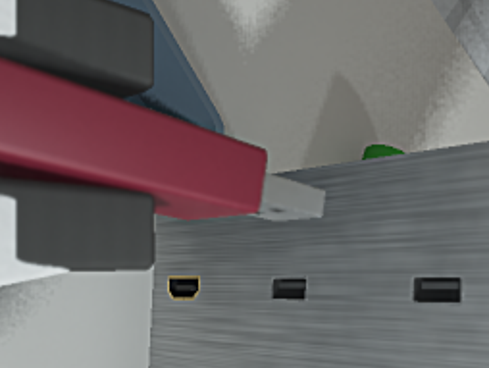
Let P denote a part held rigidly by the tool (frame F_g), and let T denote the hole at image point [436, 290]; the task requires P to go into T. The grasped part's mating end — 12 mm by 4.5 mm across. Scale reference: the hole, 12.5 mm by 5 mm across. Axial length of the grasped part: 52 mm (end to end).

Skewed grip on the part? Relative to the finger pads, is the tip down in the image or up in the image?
down
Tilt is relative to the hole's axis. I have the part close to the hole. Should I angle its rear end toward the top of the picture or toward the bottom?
Bottom
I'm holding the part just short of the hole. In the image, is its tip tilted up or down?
Down
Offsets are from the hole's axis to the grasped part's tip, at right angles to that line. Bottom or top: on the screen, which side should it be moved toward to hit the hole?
bottom
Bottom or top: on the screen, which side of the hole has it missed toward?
top
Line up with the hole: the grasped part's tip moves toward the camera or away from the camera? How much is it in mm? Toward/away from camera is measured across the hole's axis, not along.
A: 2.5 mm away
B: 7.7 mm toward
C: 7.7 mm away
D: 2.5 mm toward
B
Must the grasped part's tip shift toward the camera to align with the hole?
yes
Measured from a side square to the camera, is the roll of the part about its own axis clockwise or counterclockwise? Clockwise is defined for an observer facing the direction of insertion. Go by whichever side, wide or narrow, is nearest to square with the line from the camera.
counterclockwise
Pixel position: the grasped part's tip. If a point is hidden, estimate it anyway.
(300, 206)
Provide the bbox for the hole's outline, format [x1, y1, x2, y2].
[413, 277, 461, 302]
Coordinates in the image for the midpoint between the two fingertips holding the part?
(118, 149)
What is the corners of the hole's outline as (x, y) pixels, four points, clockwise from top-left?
(413, 277), (461, 277), (460, 302), (413, 301)
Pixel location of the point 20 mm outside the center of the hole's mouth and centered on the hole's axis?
(355, 290)
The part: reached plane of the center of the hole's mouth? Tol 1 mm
no
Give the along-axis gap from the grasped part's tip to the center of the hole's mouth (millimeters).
26.1
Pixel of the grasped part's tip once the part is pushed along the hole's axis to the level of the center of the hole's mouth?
(413, 222)
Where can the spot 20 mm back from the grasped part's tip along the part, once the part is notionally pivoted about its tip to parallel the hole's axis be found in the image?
(167, 187)
